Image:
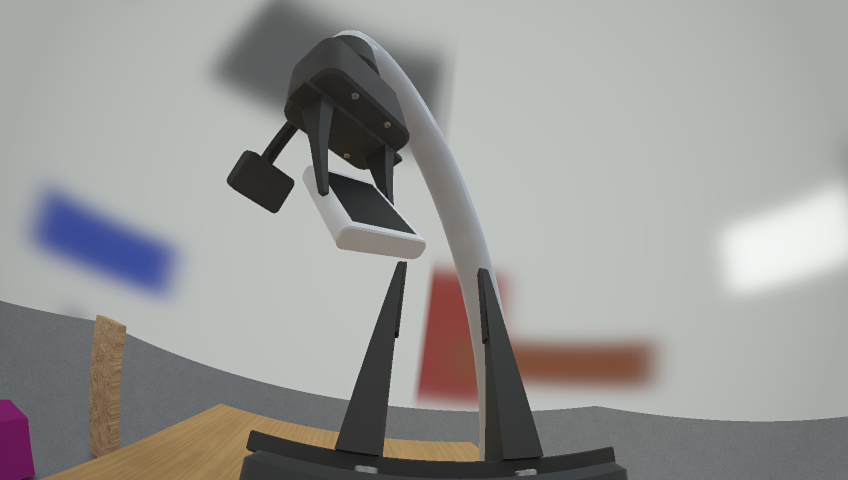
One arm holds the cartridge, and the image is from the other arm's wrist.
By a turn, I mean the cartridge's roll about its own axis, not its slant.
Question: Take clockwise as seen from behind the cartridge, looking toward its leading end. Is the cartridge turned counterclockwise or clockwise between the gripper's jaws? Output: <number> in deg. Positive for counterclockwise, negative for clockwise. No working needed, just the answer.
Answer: -15
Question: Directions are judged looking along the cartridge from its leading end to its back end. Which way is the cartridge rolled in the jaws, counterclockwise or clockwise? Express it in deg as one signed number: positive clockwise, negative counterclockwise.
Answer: -15
